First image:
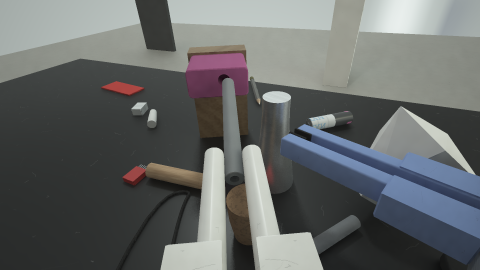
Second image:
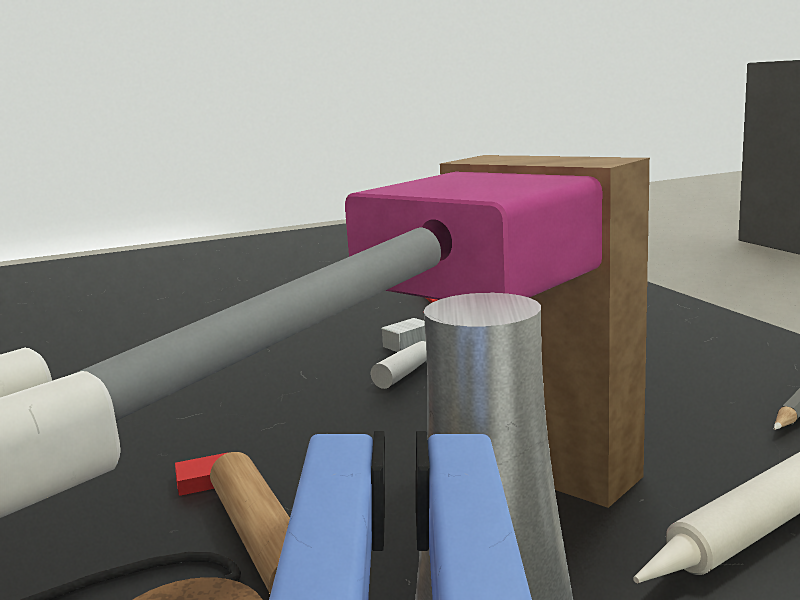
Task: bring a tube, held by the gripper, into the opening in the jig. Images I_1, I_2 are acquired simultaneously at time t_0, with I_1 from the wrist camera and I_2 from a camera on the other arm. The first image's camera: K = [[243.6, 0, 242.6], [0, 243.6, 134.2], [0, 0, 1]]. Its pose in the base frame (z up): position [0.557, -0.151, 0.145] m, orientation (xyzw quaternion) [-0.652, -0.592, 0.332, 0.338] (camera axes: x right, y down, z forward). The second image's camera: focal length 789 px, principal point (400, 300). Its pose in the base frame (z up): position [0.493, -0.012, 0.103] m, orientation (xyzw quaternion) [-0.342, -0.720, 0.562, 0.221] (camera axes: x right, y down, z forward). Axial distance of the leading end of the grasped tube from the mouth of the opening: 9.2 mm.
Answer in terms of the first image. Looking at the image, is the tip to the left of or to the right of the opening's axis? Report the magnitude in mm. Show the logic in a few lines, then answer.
Tip at (228, 83), opening at (224, 80)
Gap along the axis ≈ 9.2 mm
Pushed straight in, it lands at (227, 79)
Its miss has a component of 3.8 px right
Scale that way ≈ 1.01 px/mm
Offset = 3.8 / 1.01 = 3.8 mm
=> Right, 3.8 mm

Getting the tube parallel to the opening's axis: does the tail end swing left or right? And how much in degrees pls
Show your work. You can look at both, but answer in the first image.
Tip at (228, 83)
50 mm back along its center line: (230, 112)
If it were straight, that would be at (229, 106)
The difference has a component of 0.1 px right
At about 1.26 px/mm, that's 0.1 / 1.26 = 0.1 mm
Its tail end leans asin(0.1 / 50) = 0° that way
=> 0°

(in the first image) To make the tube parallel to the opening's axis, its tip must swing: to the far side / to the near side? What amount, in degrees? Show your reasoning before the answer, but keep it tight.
If it were straight, the tube would be seen about 21° from end-on
It's seen about 27° from end-on
Its tail end leans 27 - 21 = 6° to the far side, so its tip points to the near side
=> Far side, 6°
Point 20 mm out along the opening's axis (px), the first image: (224, 87)
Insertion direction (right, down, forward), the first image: [-0.08, -0.55, 0.83]
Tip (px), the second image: (424, 247)
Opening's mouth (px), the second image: (435, 240)
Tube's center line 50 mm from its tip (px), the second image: (285, 311)
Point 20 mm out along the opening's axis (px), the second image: (387, 254)
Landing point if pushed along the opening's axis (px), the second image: (445, 241)
